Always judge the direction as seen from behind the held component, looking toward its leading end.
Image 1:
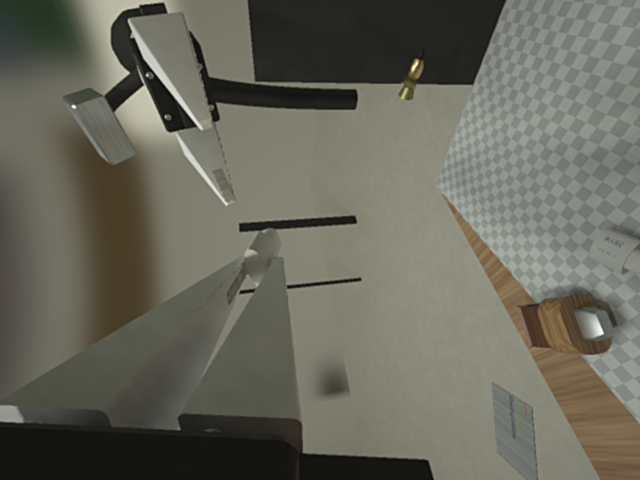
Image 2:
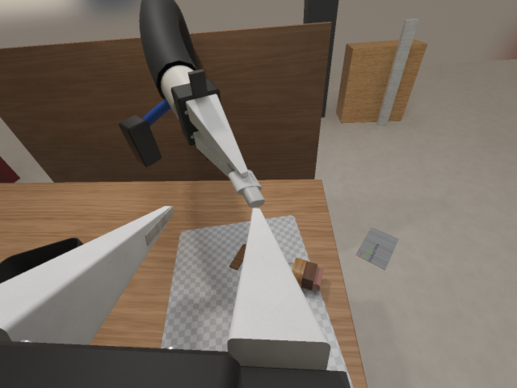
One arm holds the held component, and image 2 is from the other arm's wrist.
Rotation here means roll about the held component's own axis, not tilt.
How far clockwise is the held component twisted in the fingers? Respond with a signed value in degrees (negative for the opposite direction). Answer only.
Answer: -18

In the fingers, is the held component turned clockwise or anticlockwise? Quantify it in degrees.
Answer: 18° anticlockwise
